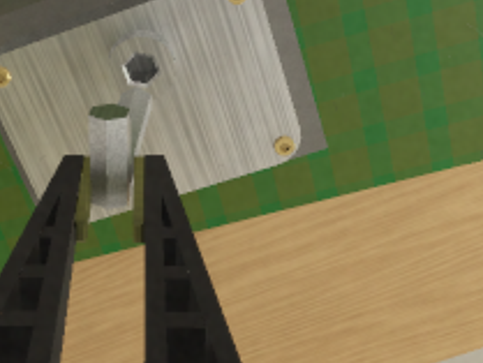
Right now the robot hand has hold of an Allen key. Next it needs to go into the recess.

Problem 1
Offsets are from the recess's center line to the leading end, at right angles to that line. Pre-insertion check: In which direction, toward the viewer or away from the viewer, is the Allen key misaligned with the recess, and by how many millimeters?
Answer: Away from the viewer, 1.6 mm
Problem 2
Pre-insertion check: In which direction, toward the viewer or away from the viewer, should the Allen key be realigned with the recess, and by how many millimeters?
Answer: Toward the viewer, 1.6 mm
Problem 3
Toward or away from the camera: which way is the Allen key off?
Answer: Away from the camera
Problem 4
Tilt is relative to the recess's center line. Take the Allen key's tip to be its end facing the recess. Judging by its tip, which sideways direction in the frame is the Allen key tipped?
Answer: Right
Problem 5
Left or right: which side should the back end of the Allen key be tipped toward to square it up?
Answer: Right
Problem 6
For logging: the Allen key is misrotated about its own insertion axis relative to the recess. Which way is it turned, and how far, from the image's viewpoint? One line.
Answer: clockwise 20 degrees
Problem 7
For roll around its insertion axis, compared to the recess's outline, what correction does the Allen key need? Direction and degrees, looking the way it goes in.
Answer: Counterclockwise 20°
